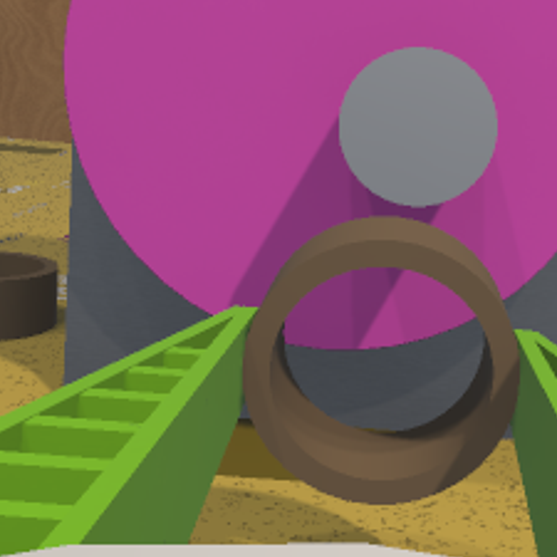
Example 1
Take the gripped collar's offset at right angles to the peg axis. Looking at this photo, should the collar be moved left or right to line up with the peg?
It should be moved right.
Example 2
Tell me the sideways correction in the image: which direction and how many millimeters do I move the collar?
Right, 4.5 mm
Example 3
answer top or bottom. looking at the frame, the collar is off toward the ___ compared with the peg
bottom
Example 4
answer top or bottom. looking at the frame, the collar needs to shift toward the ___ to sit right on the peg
top
